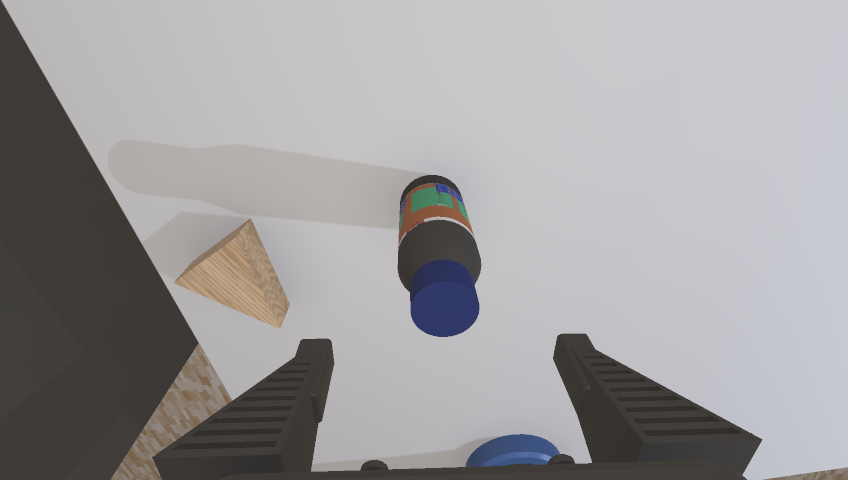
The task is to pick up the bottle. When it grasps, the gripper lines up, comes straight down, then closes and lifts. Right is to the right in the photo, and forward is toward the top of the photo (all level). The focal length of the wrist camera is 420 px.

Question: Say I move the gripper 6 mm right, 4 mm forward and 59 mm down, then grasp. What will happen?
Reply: A finger catches its edge, and pushes it aside.

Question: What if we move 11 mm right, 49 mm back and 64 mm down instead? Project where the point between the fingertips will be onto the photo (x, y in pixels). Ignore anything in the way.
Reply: (455, 335)

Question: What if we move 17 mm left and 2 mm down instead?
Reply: (387, 345)

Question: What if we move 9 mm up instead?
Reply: (447, 370)

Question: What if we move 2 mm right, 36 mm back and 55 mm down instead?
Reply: (437, 326)

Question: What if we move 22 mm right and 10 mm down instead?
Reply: (510, 326)

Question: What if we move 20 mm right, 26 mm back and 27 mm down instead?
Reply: (488, 350)

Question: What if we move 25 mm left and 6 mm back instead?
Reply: (363, 365)

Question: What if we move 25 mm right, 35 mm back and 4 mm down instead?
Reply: (512, 417)
